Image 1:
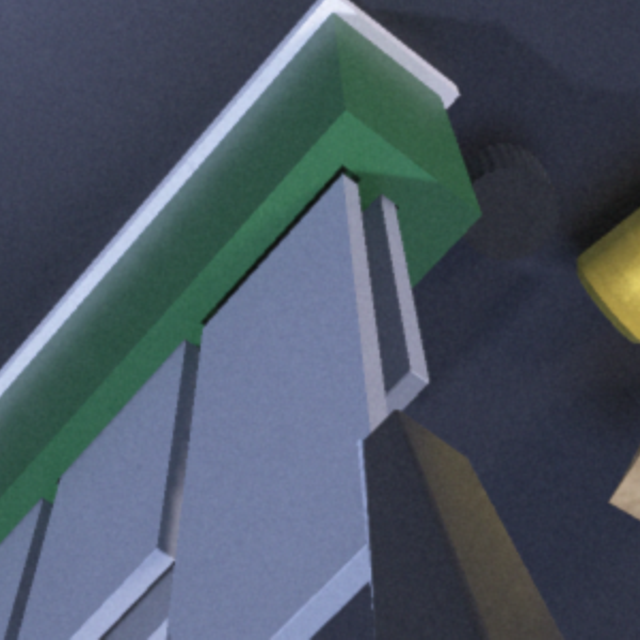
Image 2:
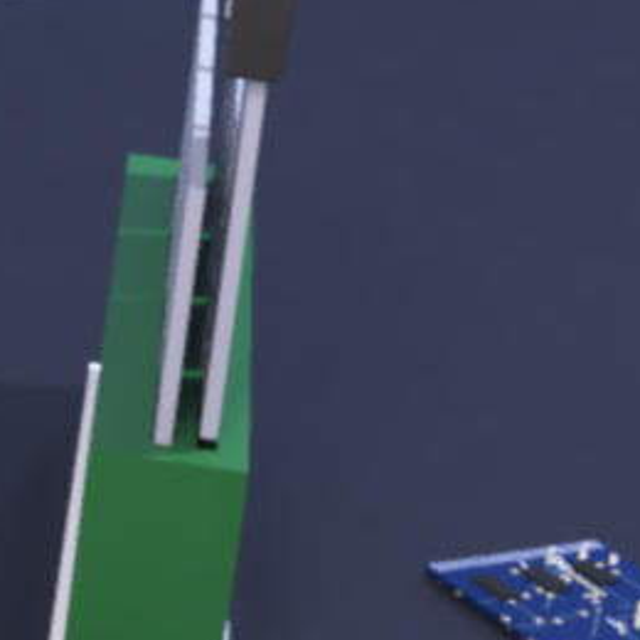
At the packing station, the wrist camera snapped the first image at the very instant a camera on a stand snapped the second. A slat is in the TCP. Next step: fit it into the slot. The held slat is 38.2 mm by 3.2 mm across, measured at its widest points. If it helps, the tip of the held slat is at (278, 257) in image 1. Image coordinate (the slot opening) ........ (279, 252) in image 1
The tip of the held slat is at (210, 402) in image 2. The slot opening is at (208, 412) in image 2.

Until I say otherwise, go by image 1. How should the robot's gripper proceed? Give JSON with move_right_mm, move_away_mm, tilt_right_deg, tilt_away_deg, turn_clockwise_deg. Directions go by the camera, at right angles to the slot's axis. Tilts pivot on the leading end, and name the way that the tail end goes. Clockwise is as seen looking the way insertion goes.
{"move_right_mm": 0.1, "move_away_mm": 0.0, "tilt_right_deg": 0, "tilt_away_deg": 0, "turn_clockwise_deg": 0}
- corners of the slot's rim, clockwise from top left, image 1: (342, 164), (361, 179), (218, 336), (199, 322)
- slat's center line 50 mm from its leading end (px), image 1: (276, 438)
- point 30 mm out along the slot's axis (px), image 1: (278, 347)
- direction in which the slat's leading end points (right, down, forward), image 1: [0.00, -0.31, 0.95]
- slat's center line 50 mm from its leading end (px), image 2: (243, 164)
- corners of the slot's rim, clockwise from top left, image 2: (199, 375), (220, 378), (217, 452), (195, 448)
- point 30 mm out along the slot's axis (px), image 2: (228, 271)
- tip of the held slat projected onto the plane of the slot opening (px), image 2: (208, 412)
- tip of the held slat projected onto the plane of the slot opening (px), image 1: (278, 252)
